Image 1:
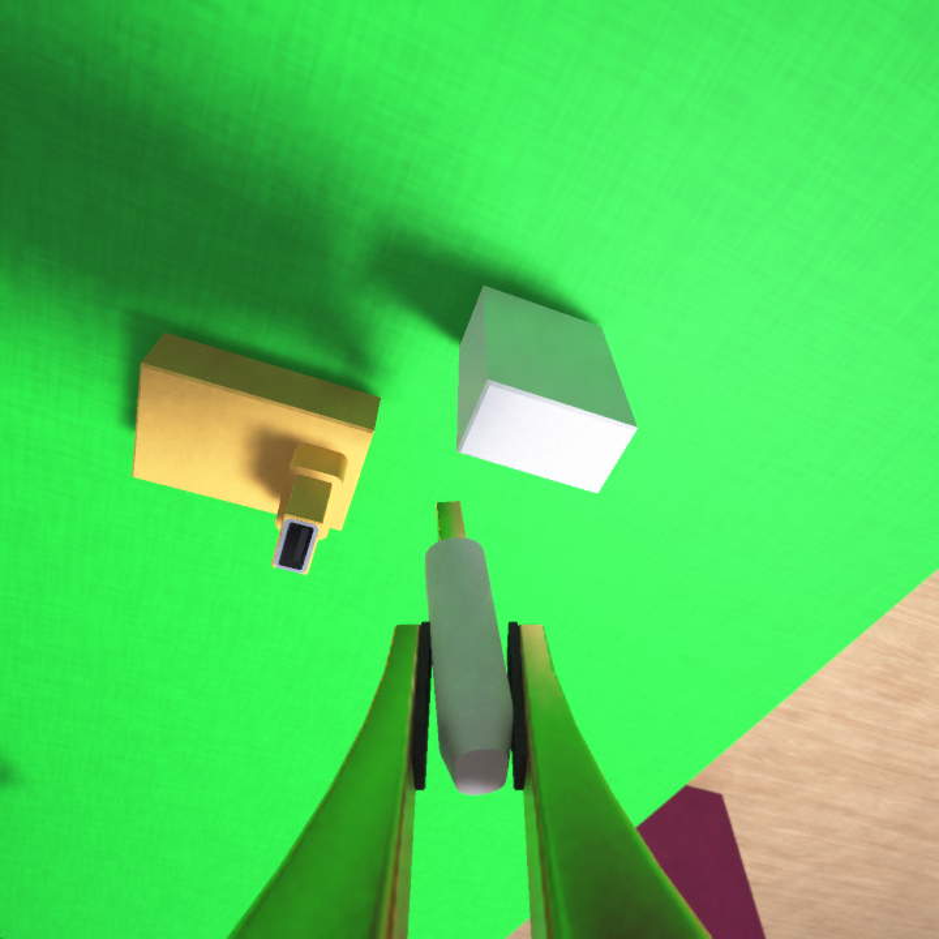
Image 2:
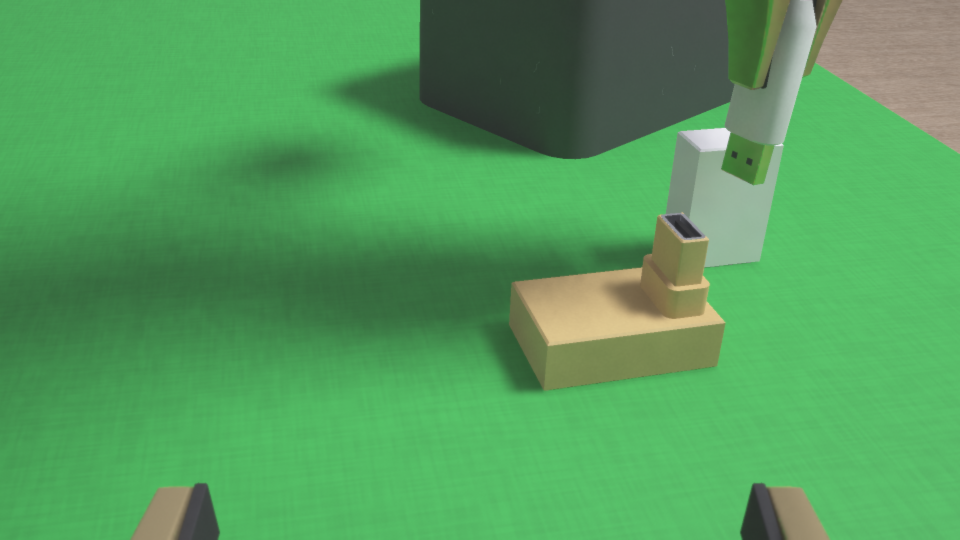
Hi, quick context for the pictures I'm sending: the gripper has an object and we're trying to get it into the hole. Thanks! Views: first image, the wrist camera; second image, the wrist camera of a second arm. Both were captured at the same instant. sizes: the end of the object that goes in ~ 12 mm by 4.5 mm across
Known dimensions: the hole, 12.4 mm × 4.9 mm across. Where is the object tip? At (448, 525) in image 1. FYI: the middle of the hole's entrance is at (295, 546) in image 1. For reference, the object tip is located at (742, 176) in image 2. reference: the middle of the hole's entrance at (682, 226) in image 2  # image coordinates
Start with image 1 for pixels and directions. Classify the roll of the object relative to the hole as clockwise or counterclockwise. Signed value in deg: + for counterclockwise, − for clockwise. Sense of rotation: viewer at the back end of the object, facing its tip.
20
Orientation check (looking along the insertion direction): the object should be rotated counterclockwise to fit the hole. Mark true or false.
False
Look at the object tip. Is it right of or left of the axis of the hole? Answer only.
right
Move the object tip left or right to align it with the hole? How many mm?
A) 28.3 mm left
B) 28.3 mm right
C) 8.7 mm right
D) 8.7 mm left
A
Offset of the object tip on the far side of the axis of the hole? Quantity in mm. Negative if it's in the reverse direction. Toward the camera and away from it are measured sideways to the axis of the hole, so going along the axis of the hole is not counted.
-14.7
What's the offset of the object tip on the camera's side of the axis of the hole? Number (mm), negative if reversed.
14.7
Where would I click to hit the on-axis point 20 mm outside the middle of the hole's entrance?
(272, 625)
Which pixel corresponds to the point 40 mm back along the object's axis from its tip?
(473, 712)
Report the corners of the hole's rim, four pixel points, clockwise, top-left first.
(289, 521), (314, 527), (301, 570), (277, 564)
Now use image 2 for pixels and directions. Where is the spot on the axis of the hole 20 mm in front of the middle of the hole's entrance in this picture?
(694, 153)
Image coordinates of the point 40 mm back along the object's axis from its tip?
(781, 31)
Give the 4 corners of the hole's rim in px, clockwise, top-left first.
(663, 216), (681, 214), (702, 236), (684, 238)
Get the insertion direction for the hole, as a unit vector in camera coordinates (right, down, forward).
[-0.03, 0.86, 0.50]
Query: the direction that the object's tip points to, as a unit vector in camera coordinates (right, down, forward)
[-0.13, 0.89, 0.45]
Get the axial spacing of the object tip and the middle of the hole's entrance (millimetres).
3.2 mm
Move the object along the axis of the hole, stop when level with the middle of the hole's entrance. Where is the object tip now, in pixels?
(740, 187)
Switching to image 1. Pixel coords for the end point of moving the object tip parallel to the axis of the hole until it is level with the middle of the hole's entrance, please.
(449, 514)
